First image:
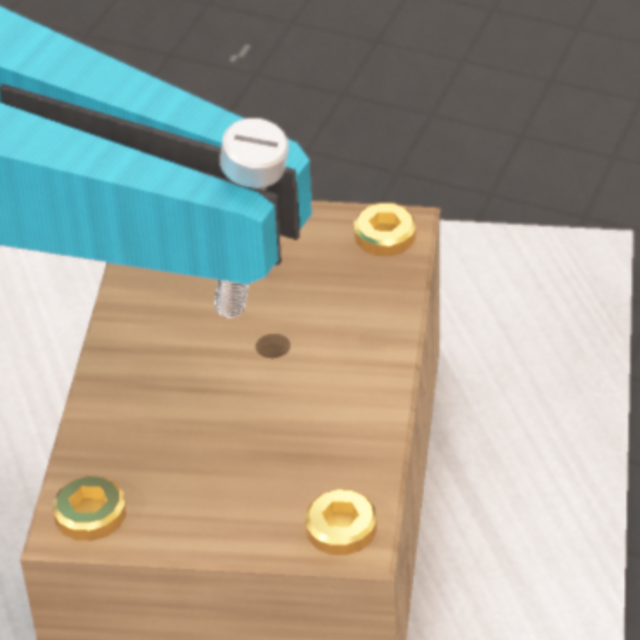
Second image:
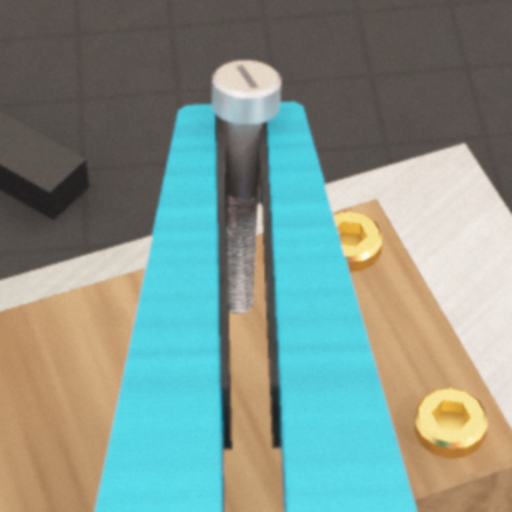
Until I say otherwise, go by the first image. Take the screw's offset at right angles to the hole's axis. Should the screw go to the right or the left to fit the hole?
It should go to the right.
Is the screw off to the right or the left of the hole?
It's off to the left.
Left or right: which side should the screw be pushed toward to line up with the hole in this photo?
right
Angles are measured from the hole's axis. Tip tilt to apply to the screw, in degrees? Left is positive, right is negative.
-8.8°
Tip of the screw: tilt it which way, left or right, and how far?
8.8° to the right
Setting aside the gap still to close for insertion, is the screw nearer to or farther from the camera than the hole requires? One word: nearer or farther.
nearer
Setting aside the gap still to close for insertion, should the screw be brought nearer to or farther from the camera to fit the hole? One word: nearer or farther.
farther
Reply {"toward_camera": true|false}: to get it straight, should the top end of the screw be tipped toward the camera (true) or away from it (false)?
{"toward_camera": false}
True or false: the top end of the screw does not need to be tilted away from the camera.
False
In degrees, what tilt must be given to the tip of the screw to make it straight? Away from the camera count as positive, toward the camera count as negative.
-9.7°
